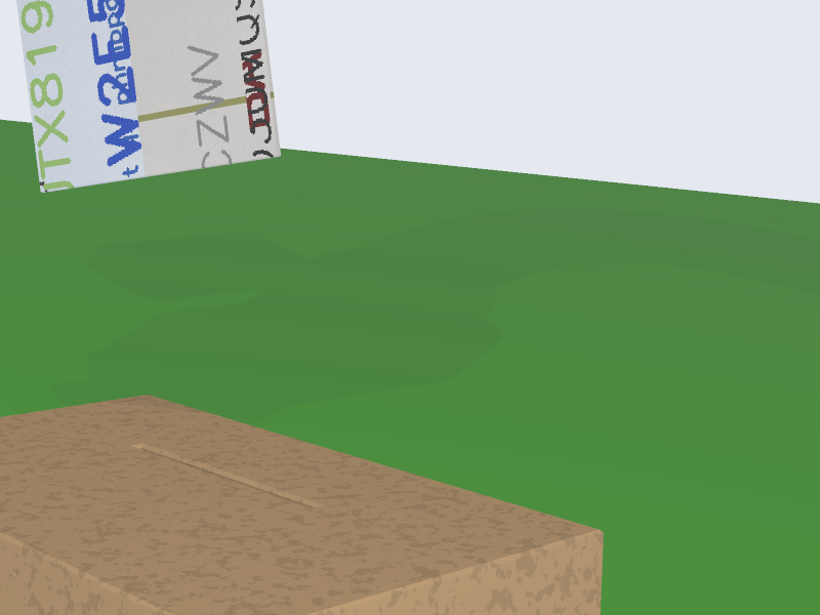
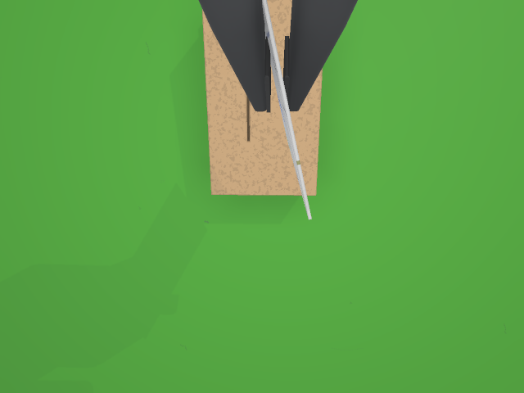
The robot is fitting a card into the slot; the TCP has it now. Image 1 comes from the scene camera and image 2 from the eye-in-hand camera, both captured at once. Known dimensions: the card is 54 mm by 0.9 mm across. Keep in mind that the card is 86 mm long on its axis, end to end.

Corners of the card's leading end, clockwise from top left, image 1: [46, 192], [270, 157], [274, 157], [50, 191]
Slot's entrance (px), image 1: [220, 473]
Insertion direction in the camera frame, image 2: [0.03, -0.28, 0.96]
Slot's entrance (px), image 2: [247, 100]

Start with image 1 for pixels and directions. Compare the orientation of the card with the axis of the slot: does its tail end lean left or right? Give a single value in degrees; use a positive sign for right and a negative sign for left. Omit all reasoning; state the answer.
-7
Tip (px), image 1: [154, 175]
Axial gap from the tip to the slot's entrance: 56 mm

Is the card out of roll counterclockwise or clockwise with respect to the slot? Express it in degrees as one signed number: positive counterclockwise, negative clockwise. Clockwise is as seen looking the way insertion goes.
14

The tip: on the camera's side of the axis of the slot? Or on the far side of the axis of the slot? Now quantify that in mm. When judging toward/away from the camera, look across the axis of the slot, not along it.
Camera's side, 15 mm
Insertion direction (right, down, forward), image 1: [-0.02, 0.99, 0.15]
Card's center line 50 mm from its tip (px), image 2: [282, 101]

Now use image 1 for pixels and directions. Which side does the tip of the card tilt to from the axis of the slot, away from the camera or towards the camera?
Towards

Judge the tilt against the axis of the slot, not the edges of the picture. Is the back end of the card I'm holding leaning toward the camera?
No.
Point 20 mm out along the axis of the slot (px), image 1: [220, 367]
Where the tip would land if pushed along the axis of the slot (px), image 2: [275, 90]

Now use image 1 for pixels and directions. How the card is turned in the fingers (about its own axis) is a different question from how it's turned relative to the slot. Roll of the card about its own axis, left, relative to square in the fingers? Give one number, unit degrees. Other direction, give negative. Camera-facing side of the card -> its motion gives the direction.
-13
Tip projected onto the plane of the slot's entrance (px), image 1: [156, 497]
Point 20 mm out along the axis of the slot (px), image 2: [245, 99]
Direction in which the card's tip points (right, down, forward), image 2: [0.00, -0.44, 0.90]
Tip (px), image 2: [276, 85]

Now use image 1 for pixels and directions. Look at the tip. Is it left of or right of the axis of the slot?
Left
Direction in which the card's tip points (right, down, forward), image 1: [0.11, 0.99, 0.05]

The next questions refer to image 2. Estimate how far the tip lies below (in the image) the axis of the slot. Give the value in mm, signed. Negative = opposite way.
-6

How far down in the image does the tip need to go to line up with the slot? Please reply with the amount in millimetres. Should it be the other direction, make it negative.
6
